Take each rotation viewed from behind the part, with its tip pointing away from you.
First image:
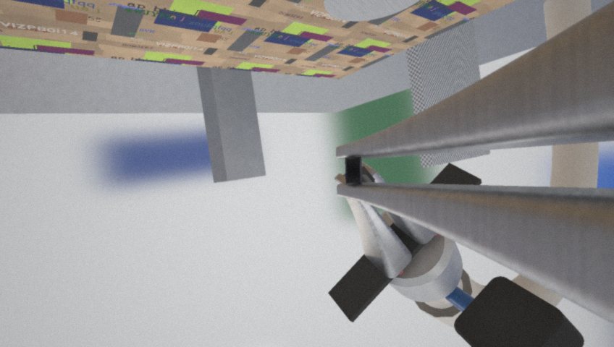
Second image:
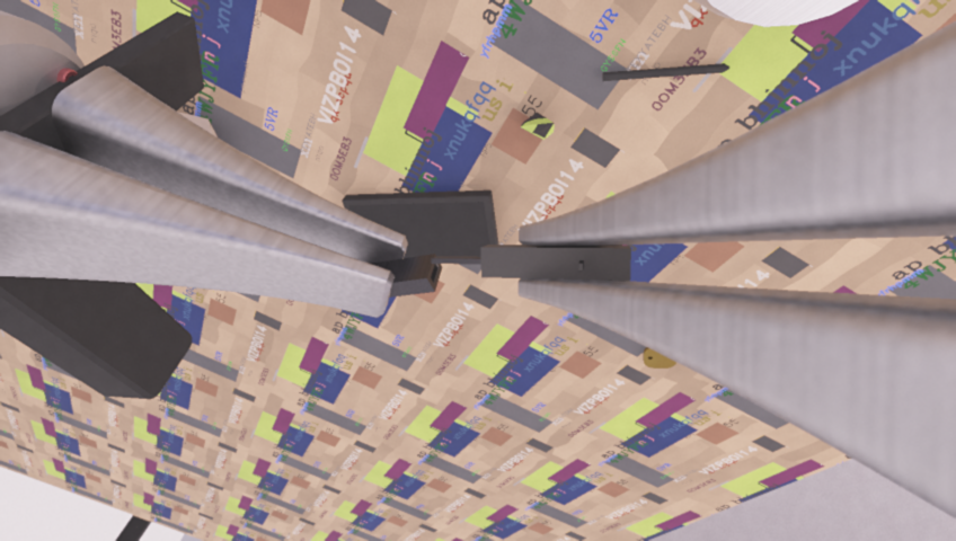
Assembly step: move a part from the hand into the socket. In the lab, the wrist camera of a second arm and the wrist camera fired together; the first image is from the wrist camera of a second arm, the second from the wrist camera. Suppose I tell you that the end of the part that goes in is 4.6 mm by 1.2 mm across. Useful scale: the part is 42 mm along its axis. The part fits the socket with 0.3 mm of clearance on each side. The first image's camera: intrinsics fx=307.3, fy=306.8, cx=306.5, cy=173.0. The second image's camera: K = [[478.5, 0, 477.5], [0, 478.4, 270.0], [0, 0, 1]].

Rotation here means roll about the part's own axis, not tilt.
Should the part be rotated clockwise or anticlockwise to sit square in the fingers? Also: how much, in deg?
clockwise, 6.5 degrees
